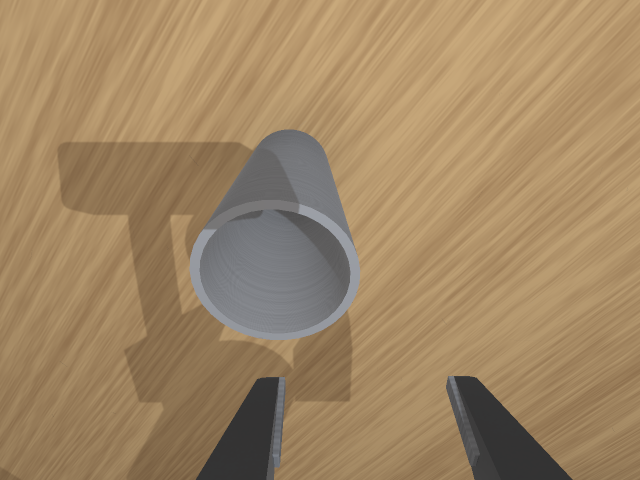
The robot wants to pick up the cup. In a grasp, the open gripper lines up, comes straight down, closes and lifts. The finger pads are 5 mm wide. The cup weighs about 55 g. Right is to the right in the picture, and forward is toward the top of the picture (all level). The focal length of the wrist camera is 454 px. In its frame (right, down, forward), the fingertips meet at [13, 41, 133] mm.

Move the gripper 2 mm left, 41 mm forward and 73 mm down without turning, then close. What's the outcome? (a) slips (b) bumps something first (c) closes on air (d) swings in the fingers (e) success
b
